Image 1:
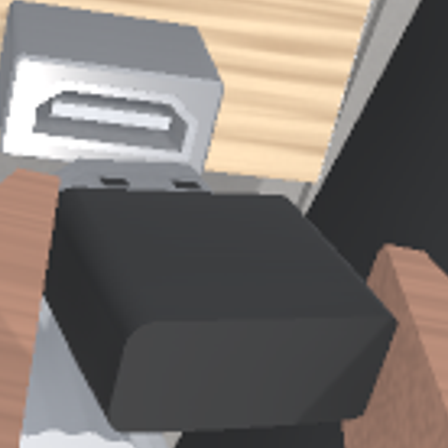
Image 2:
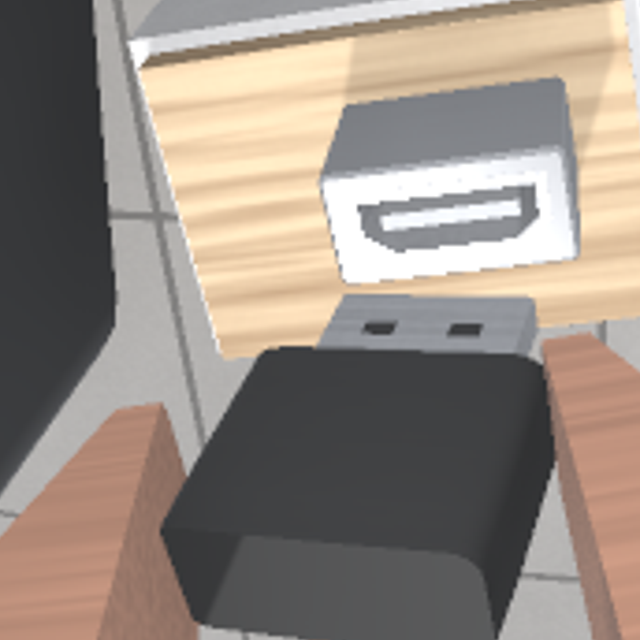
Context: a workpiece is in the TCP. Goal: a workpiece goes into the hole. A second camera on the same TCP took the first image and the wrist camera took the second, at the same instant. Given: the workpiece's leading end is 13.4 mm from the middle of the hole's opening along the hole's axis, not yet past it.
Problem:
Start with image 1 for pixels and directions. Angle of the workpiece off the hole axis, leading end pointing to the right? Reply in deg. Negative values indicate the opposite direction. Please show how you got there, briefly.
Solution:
Leading end at (127, 183)
20 mm back along its center line: (220, 317)
If it were straight, that would be at (164, 327)
The difference has a component of 56.6 px to the right
At about 14.6 px/mm, that's 56.6 / 14.6 = 3.9 mm
Its back end leans asin(3.9 / 20) = 11° that way, so its leading end points to the left
Final answer: -11
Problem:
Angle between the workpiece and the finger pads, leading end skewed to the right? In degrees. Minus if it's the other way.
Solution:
-20
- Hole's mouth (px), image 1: (112, 120)
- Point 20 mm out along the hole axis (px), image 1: (141, 234)
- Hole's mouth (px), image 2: (449, 220)
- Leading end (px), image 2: (443, 319)
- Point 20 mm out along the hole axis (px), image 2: (427, 363)
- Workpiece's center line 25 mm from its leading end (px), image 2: (331, 571)
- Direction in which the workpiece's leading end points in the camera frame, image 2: [0.31, -0.52, 0.79]
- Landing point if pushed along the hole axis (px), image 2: (456, 227)
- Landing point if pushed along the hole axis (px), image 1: (109, 112)
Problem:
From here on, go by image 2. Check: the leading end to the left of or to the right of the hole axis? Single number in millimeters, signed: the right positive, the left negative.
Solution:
+0.6
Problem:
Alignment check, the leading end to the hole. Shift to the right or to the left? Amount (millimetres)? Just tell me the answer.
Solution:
Left, 0.6 mm
